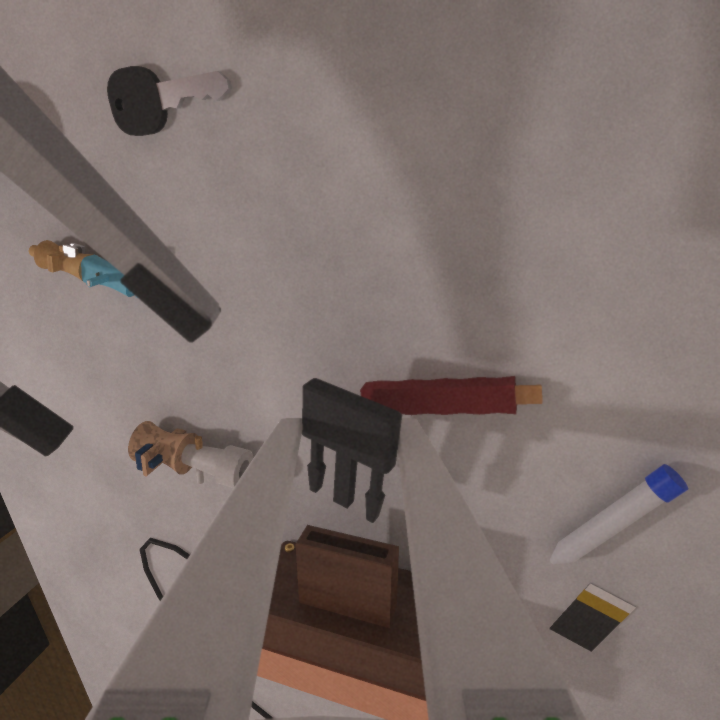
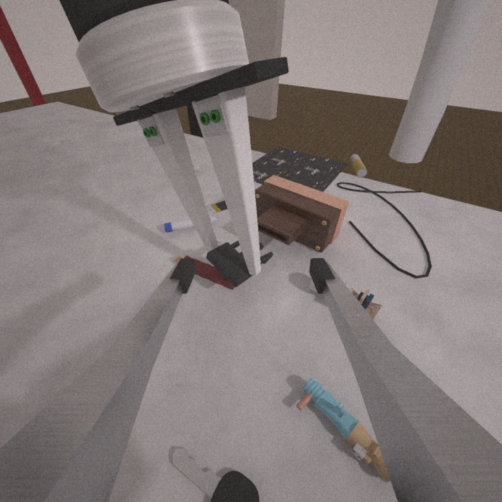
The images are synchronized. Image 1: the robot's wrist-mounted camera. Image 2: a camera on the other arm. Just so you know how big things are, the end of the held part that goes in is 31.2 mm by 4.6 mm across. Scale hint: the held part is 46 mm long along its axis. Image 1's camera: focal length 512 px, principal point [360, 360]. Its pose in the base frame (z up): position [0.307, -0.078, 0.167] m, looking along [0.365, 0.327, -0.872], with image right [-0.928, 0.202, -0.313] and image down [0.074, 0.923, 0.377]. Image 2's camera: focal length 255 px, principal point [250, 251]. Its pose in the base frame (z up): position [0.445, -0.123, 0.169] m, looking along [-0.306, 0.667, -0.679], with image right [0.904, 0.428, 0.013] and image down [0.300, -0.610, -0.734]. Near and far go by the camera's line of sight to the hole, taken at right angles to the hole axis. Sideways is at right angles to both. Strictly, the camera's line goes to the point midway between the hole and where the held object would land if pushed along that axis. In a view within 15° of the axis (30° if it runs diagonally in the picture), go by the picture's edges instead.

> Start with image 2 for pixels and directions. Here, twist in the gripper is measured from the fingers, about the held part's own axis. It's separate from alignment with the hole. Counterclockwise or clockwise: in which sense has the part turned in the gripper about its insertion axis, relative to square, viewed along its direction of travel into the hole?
Clockwise
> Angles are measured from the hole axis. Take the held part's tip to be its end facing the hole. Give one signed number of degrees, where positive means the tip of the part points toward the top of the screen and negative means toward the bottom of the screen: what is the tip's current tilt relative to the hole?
-7
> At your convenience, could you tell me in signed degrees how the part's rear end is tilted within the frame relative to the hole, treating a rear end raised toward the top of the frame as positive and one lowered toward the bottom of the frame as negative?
+7°
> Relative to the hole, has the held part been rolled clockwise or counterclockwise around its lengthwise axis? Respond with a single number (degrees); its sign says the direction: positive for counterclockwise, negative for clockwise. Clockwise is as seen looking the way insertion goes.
-14
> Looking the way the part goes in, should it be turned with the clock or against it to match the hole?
Against it
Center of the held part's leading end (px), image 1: [343, 502]
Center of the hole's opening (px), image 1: [347, 544]
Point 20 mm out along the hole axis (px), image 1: [346, 501]
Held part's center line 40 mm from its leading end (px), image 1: [349, 413]
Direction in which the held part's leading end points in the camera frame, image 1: [-0.07, 0.87, 0.49]
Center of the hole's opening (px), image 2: [271, 232]
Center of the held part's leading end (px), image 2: [261, 245]
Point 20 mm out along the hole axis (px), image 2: [258, 244]
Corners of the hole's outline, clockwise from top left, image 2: [257, 223], [286, 237], [286, 242], [257, 228]
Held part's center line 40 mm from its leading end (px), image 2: [226, 266]
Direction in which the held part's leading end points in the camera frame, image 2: [0.68, -0.42, 0.59]
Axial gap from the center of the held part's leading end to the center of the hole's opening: 18 mm
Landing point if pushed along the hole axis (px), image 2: [272, 234]
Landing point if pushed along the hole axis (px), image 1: [344, 540]
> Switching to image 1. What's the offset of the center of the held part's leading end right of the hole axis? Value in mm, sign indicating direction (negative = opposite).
-1
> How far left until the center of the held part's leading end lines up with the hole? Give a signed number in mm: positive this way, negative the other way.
-1
